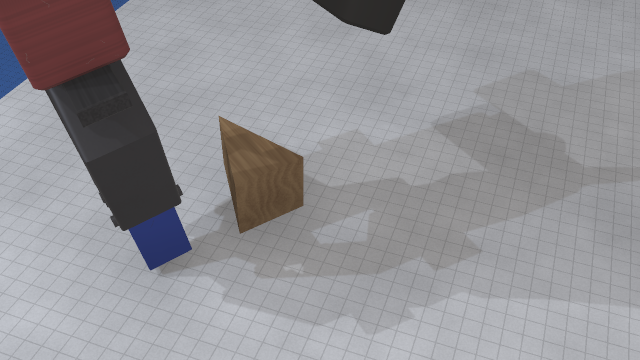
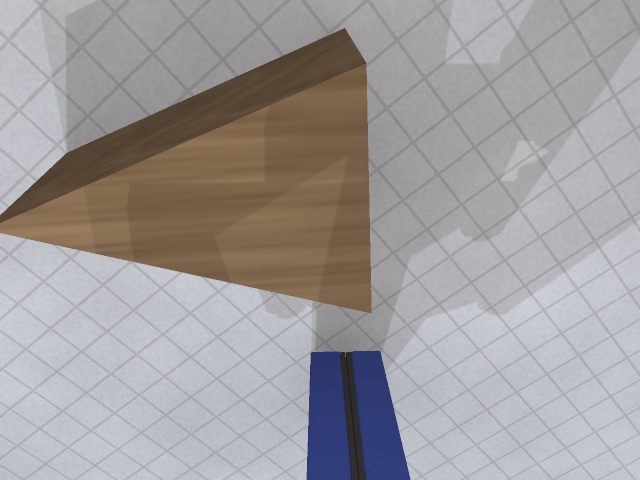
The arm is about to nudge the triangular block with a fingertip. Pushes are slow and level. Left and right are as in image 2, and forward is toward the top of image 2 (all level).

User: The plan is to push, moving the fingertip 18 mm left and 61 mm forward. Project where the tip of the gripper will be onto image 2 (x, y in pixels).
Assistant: (237, 99)

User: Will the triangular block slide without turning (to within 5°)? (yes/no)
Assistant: no
